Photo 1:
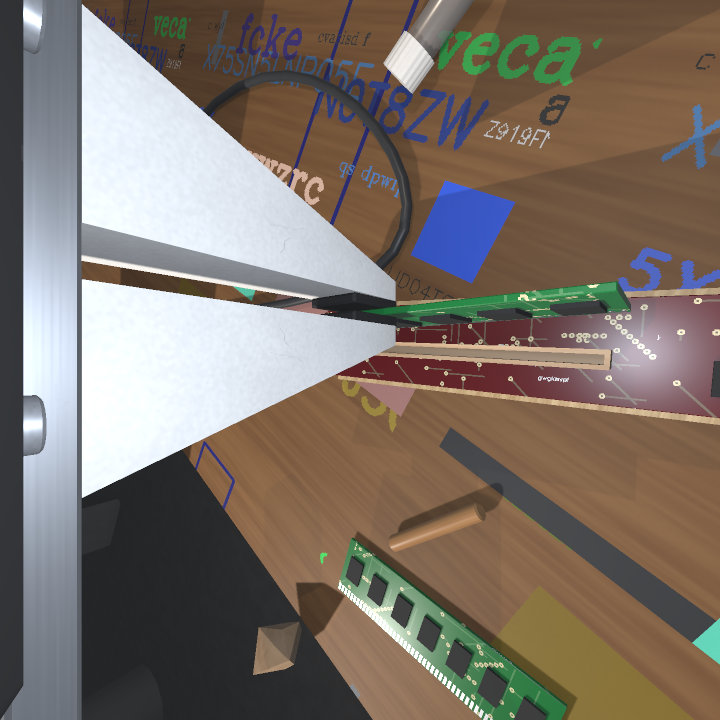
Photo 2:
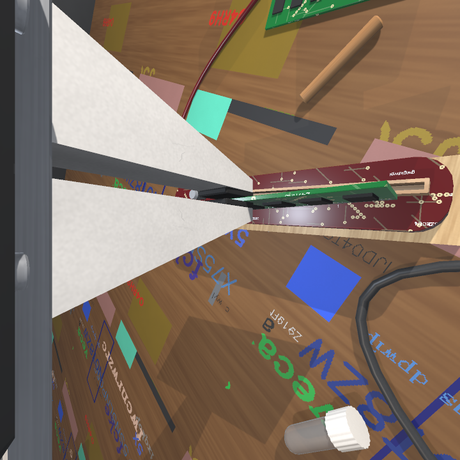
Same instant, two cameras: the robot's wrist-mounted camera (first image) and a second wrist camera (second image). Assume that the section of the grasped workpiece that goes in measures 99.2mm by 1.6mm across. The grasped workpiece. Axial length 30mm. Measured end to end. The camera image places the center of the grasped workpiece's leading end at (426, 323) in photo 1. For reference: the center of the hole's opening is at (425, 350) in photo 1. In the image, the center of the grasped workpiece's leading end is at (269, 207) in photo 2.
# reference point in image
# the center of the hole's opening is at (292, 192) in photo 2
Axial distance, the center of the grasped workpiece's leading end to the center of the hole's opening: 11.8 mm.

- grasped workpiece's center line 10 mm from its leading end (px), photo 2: (258, 205)
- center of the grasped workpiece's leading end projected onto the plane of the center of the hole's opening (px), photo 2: (281, 209)
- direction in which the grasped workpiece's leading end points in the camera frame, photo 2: [0.64, 0.00, 0.76]
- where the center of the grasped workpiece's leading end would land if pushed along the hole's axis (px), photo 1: (442, 325)
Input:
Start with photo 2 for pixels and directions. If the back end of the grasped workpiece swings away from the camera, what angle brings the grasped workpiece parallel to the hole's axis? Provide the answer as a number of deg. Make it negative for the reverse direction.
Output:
3
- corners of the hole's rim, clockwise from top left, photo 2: (222, 193), (418, 182), (418, 189), (222, 198)
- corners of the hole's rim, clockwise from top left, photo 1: (320, 342), (597, 354), (596, 364), (320, 348)
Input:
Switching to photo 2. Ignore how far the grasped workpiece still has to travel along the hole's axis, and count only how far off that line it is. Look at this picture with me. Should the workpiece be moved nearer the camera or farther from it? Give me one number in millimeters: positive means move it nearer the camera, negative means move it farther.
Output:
+3.5 mm
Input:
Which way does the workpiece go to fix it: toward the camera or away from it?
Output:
Toward the camera, 3.5 mm.
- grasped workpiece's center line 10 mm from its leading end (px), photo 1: (408, 320)
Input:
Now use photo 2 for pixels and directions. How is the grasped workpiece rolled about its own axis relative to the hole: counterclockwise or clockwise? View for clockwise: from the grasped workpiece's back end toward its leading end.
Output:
counterclockwise
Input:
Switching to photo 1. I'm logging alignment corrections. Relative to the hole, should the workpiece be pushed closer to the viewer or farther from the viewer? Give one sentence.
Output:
It should be pushed farther from the viewer.
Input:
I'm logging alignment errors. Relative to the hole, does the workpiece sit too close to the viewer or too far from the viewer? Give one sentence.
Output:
It sits too close to the viewer.
